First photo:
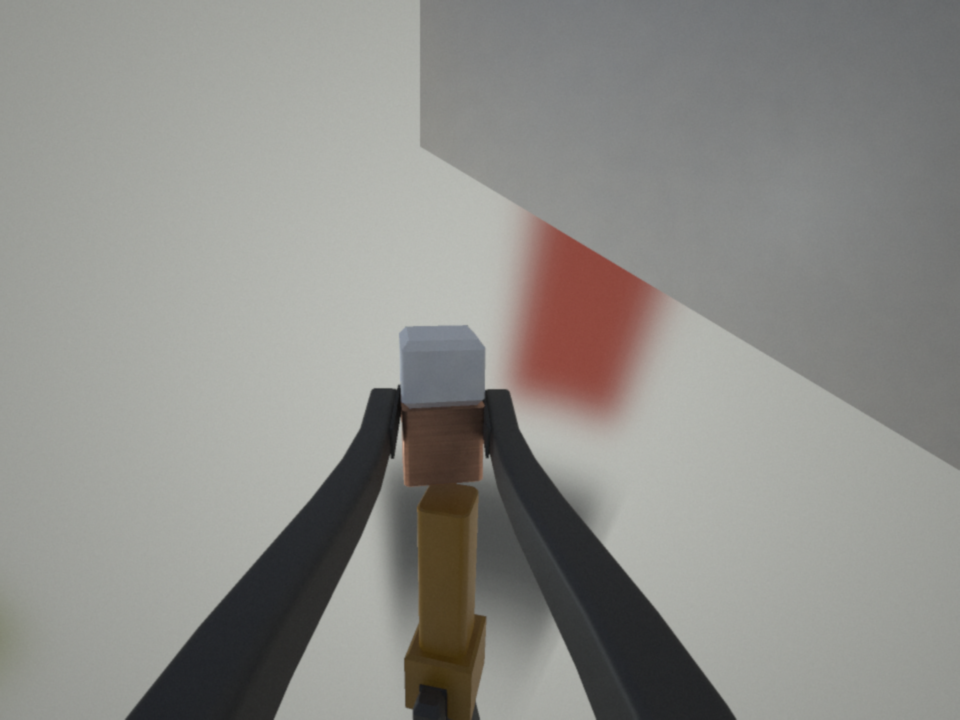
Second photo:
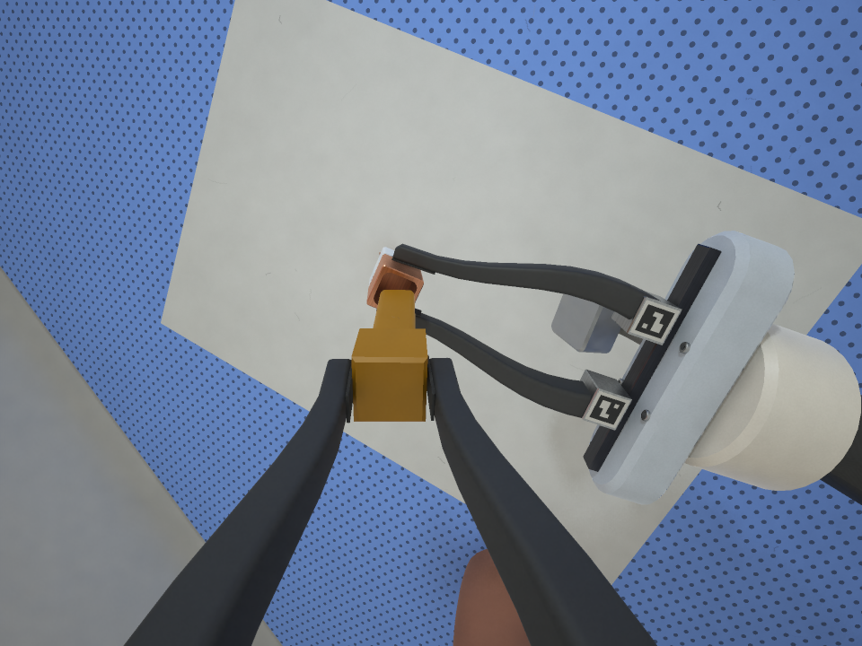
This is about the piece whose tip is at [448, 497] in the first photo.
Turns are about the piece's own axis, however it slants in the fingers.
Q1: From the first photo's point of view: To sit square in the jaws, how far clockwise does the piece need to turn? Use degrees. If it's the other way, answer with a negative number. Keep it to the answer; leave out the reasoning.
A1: 0
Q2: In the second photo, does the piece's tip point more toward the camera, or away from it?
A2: away
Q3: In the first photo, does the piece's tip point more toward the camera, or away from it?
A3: toward
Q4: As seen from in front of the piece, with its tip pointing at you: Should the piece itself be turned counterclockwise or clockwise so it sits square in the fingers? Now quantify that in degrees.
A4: 0°
